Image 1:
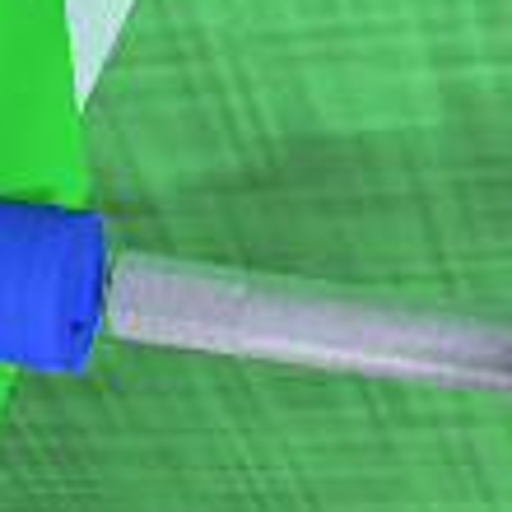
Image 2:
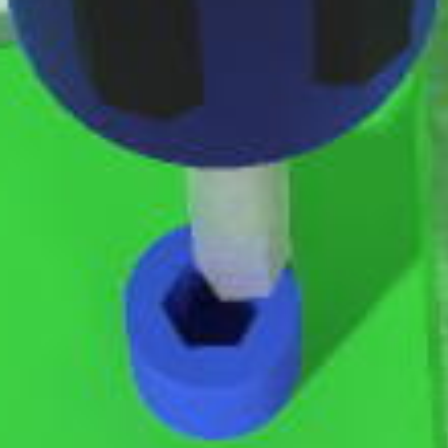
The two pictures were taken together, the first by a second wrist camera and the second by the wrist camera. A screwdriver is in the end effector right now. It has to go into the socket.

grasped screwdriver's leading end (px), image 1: (114, 292)
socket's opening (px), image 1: (81, 291)
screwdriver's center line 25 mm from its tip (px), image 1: (461, 344)
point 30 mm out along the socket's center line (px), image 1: (507, 353)
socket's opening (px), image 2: (212, 303)
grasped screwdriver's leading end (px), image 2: (243, 261)
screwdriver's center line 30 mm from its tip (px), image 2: (227, 27)
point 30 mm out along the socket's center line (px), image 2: (192, 72)
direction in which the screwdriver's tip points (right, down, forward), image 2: [0.04, 0.63, 0.77]
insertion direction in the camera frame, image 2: [0.04, 0.64, 0.77]
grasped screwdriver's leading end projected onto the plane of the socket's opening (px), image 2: (243, 272)
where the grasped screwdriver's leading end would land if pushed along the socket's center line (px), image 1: (92, 289)

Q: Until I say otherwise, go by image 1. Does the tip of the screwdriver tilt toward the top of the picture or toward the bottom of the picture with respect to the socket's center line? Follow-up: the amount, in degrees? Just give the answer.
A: 0 degrees

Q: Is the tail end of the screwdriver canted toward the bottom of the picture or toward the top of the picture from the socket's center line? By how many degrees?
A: 0 degrees

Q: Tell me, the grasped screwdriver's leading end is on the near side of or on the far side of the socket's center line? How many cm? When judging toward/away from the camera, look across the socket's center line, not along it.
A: far side, 0.28 cm

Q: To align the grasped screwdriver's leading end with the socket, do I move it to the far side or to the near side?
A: near side
